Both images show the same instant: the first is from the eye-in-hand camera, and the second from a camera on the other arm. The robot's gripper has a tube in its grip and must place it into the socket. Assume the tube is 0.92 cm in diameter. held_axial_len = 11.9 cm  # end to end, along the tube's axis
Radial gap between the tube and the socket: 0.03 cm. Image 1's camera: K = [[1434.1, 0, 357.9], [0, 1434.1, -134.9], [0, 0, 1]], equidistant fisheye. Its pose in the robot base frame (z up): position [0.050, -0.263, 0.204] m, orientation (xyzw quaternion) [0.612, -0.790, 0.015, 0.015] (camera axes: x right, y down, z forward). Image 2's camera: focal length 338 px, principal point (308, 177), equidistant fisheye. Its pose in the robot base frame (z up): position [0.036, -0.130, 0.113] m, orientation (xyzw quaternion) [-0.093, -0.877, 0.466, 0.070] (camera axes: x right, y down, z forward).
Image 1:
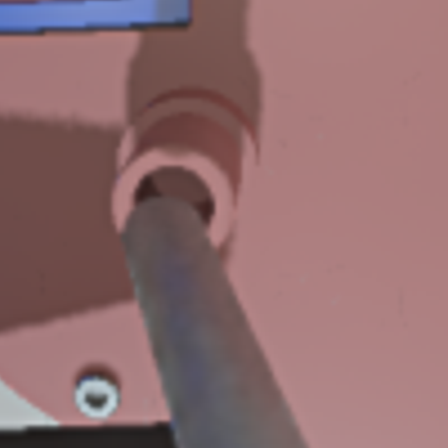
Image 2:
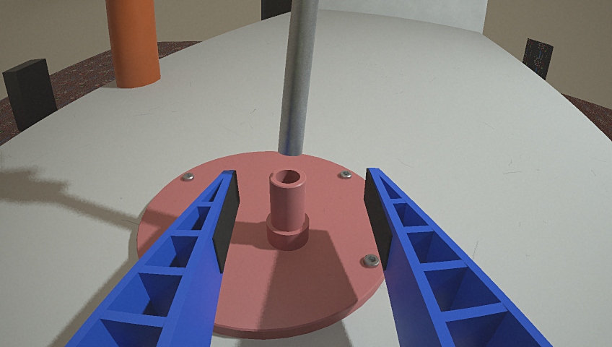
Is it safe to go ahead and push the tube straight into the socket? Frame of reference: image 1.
Not yet. Tilt the tube's back end 11° left and 4° up in the image, pivoting on its tip. Shift the tube 0.8 mm up in the image. Then slide it straight in.
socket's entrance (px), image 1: (172, 205)
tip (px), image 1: (163, 235)
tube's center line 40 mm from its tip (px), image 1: (216, 381)
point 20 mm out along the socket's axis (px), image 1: (156, 249)
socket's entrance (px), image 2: (287, 176)
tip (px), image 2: (290, 152)
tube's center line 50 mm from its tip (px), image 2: (303, 16)
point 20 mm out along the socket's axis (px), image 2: (288, 130)
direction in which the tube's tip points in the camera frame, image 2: [-0.11, 0.92, 0.38]
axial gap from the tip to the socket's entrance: 11.1 mm
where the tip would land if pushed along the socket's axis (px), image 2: (289, 176)
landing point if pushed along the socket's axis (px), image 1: (171, 212)
